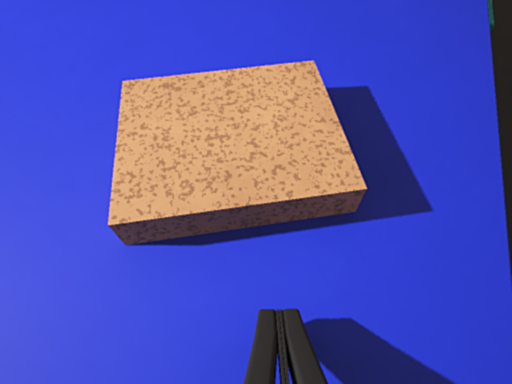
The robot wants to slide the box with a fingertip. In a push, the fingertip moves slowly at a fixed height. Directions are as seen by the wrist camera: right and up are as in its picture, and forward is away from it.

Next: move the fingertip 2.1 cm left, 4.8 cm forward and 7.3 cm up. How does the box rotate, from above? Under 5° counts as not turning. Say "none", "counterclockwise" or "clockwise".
none

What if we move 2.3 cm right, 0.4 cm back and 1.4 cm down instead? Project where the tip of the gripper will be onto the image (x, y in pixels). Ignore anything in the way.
(326, 350)
